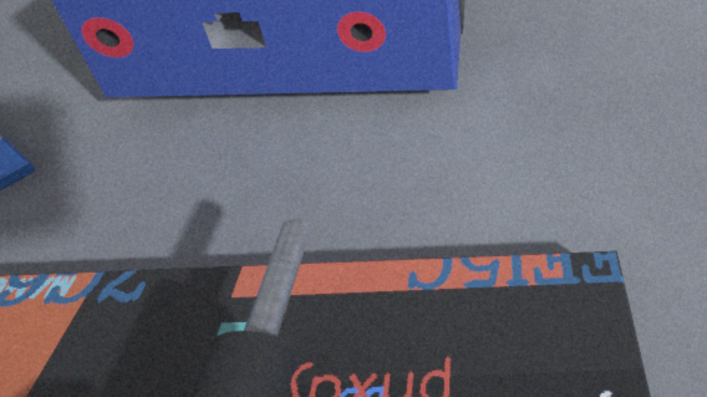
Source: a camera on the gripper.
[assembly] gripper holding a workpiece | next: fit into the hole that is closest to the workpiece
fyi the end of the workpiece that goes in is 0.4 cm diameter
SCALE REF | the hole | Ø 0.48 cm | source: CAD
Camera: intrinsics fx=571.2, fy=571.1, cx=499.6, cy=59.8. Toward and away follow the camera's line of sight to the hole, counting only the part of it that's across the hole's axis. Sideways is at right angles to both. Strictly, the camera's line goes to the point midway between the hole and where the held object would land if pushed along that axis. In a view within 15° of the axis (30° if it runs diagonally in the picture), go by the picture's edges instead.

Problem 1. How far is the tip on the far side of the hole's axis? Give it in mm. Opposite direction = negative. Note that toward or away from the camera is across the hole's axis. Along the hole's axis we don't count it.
-1
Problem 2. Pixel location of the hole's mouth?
x=361, y=32
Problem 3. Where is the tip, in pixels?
x=297, y=224
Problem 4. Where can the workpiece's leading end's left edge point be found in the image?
x=287, y=222
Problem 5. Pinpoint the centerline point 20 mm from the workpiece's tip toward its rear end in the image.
x=248, y=369
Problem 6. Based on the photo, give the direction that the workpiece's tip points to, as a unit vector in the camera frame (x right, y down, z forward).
[0.00, -0.60, 0.80]
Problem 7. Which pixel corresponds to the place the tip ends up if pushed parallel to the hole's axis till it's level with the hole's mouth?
x=361, y=29
